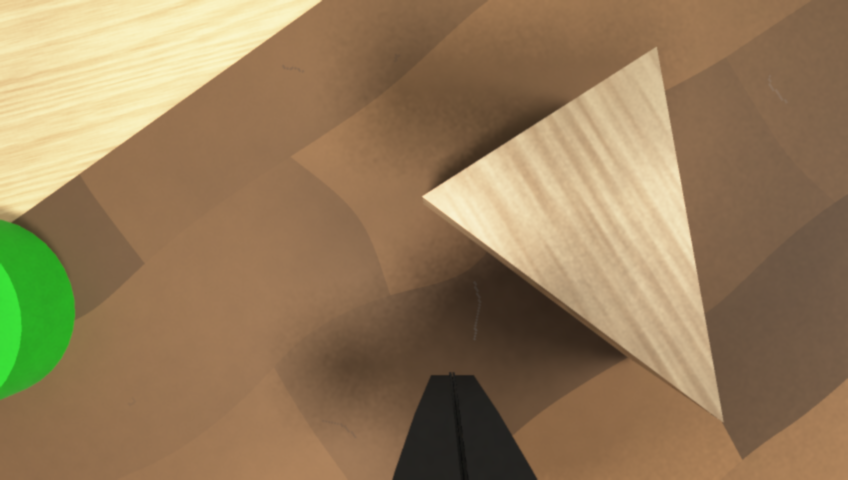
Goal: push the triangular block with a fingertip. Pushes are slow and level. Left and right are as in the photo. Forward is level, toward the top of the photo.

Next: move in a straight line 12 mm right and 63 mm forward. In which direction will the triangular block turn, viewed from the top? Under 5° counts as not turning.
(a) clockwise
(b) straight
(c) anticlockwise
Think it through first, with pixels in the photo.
The push goes from (451, 387) to (498, 156).
In the photo, it goes mostly up.
The center of mass is at (568, 223). Projected to the push's height, it's at (574, 223).
The push's line passes left of the center of mass.
Pushing up, left of the center of mass, turns it clockwise.
Answer: a
